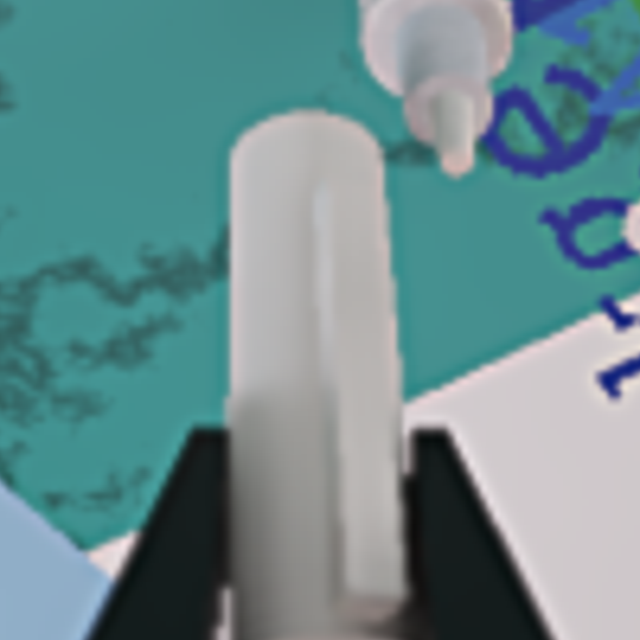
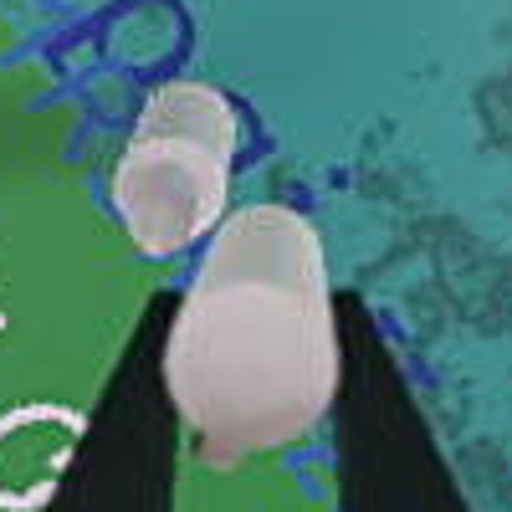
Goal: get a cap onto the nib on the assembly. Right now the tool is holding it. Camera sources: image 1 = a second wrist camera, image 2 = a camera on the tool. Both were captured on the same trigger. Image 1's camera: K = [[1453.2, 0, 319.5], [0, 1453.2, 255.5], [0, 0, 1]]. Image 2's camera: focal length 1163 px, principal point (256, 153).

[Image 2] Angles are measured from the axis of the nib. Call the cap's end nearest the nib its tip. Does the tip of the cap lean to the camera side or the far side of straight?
It leans to the far side, by 11°.

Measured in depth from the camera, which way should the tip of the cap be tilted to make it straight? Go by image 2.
Toward the camera

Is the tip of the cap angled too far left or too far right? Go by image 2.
Too far right

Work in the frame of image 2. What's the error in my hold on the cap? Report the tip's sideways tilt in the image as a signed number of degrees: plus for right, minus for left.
3°

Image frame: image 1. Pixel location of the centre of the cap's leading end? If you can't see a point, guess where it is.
(306, 163)

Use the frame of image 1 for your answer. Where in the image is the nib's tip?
(457, 162)

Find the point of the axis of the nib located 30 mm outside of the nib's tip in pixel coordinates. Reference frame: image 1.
(503, 453)

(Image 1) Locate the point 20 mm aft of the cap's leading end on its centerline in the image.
(314, 385)

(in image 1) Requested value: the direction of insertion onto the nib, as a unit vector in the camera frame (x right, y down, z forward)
[-0.02, -0.63, 0.78]

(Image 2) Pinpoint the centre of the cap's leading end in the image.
(265, 259)

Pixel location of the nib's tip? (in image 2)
(153, 246)

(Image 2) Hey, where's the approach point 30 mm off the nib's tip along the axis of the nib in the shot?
(114, 386)

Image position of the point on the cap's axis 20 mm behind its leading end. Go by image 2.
(260, 301)

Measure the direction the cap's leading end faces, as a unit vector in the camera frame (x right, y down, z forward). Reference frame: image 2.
[0.03, -0.09, 1.00]

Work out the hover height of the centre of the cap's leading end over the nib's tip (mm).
1

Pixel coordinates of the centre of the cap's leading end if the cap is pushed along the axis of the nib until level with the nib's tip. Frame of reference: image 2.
(265, 254)

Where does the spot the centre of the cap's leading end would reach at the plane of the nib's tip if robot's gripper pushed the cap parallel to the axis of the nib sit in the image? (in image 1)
(306, 154)
